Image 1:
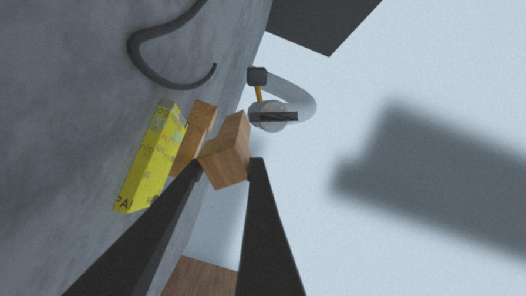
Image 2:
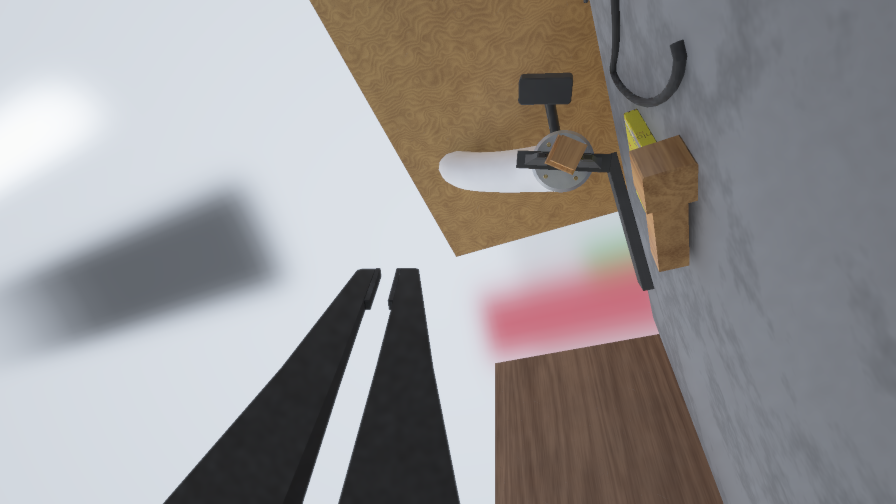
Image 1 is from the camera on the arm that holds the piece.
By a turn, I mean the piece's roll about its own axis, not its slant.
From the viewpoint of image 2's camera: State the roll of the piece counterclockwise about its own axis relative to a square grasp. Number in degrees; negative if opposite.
-20
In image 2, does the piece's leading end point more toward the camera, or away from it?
Toward
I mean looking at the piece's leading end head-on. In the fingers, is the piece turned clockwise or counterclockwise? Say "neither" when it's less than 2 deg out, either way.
Clockwise
